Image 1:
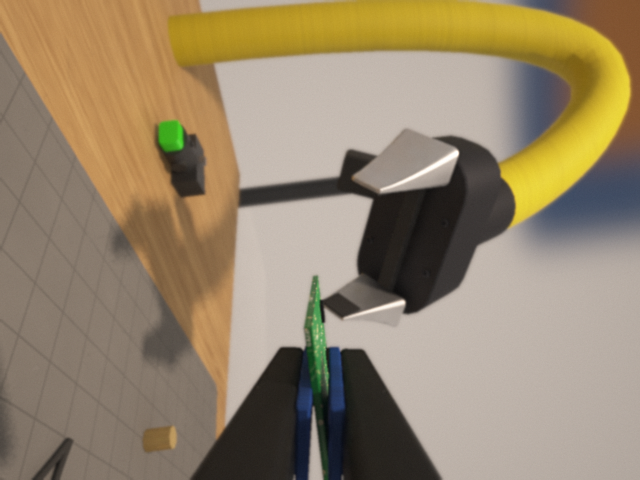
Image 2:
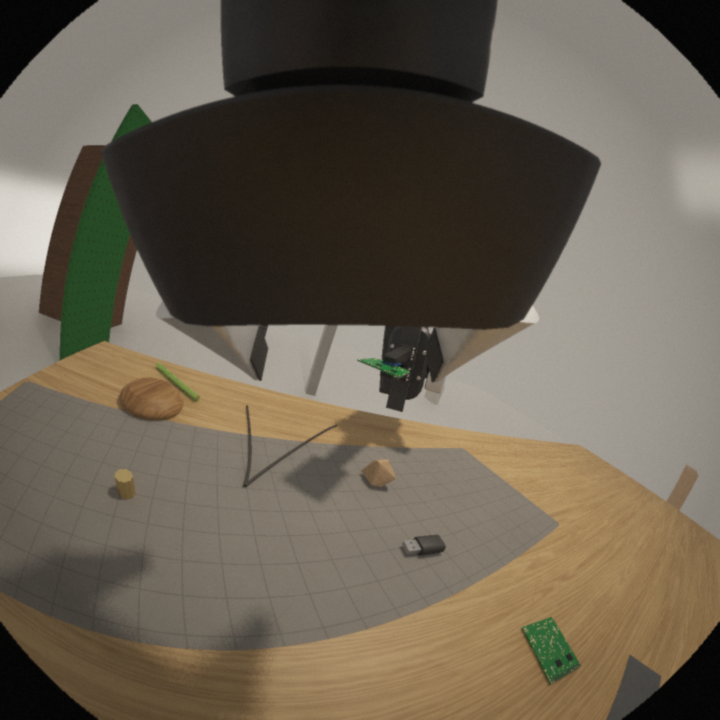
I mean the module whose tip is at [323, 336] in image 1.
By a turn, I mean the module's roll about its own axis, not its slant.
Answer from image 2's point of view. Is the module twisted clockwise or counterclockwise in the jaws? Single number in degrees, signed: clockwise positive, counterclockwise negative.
8

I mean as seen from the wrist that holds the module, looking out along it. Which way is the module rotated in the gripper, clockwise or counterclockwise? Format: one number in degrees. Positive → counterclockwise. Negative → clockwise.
8

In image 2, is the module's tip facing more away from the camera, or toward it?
Toward
